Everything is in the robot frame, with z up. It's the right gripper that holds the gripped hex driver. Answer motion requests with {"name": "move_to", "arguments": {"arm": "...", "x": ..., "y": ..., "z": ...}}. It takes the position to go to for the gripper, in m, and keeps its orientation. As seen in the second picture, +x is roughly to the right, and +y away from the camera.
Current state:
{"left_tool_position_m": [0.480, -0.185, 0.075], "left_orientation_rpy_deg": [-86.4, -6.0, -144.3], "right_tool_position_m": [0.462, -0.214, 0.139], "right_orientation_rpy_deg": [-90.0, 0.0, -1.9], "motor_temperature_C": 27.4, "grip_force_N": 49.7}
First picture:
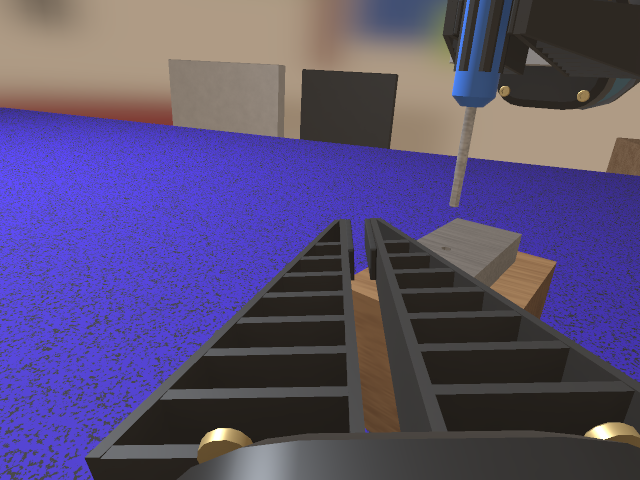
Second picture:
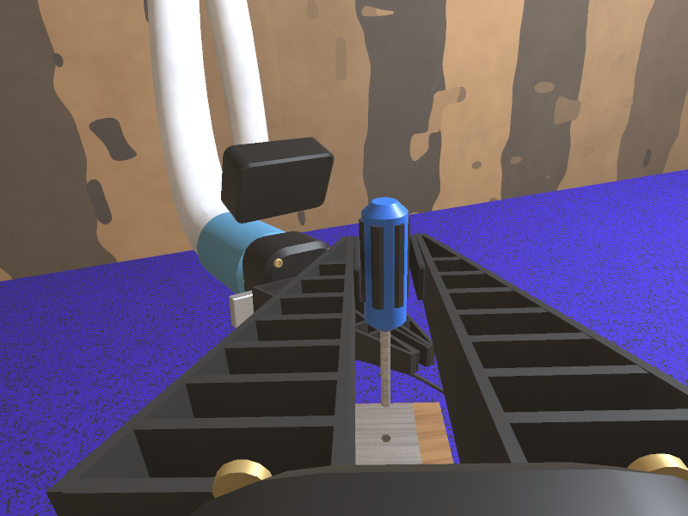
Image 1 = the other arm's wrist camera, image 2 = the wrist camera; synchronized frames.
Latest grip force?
49.7 N
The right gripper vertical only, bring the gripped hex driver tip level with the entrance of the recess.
{"name": "move_to", "arguments": {"arm": "right", "x": 0.462, "y": -0.214, "z": 0.123}}
